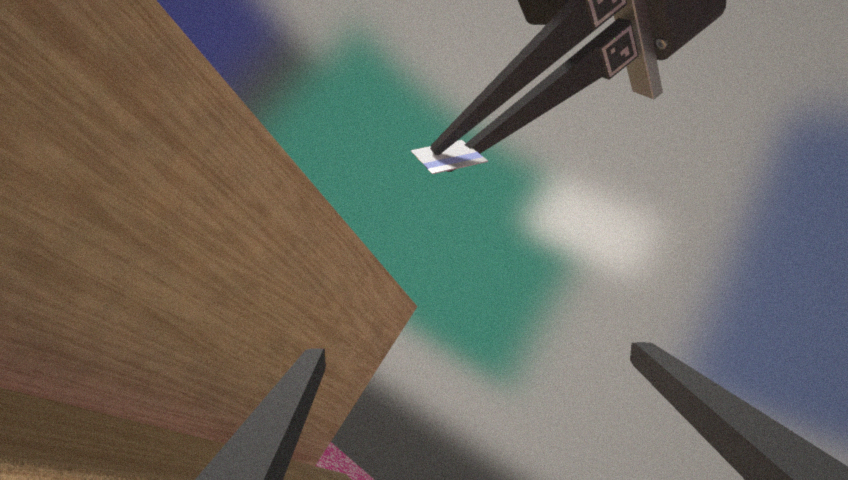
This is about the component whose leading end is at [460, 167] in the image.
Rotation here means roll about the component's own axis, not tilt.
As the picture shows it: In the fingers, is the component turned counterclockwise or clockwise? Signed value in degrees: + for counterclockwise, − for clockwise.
-30

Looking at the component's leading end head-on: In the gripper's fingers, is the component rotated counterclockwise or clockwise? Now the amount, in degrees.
clockwise, 30°

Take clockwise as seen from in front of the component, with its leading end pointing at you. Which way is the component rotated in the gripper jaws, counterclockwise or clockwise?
clockwise

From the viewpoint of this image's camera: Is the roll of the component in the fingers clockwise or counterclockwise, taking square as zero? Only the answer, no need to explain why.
clockwise
